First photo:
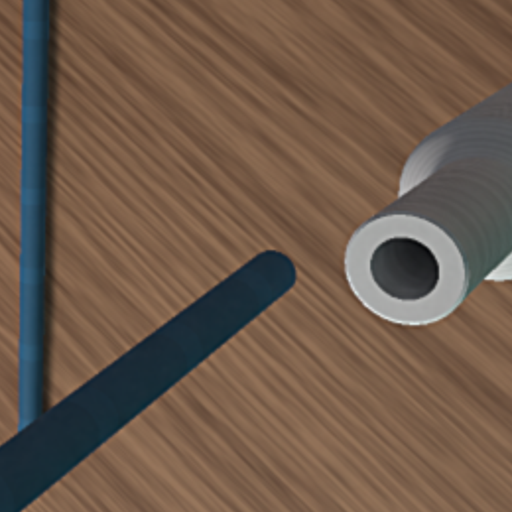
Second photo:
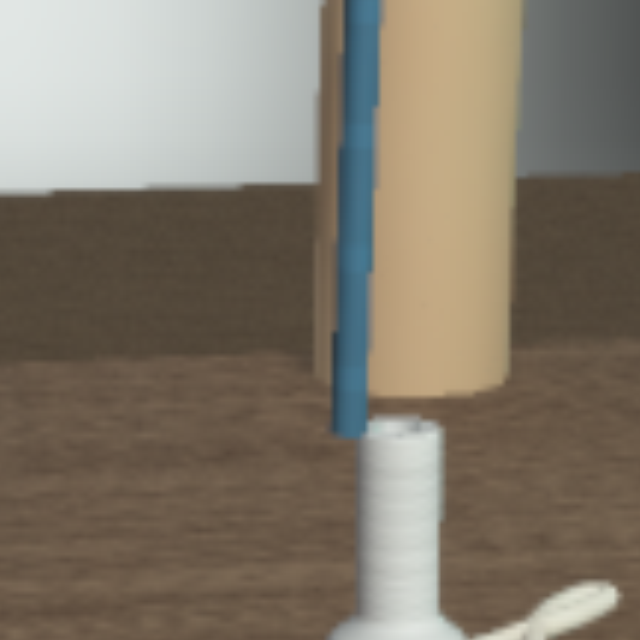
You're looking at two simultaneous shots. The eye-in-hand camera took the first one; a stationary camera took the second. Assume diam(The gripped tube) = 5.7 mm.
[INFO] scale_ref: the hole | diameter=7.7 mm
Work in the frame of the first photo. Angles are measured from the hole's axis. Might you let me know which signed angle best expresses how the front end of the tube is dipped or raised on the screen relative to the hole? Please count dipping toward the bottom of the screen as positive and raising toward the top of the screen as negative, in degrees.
-3°
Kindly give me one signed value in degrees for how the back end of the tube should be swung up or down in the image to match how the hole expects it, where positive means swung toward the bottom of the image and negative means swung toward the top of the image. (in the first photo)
-3°
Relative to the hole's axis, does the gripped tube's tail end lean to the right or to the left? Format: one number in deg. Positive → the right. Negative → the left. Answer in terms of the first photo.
0
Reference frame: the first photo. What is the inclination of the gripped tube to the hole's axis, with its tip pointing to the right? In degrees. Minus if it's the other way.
0
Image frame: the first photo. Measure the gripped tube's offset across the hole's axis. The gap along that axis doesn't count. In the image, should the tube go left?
No
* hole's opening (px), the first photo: [404, 268]
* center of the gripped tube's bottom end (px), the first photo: [273, 271]
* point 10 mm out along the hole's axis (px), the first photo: [376, 292]
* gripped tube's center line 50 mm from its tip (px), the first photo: [69, 431]
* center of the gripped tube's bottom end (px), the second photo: [348, 432]
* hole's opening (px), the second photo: [398, 427]
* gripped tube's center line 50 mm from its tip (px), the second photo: [358, 116]
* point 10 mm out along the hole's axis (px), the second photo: [398, 366]
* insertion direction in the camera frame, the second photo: [-0.01, 0.93, 0.36]
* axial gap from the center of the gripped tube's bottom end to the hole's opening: 2.1 mm
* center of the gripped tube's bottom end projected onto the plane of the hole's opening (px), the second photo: [348, 445]
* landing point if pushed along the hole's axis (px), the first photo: [280, 267]
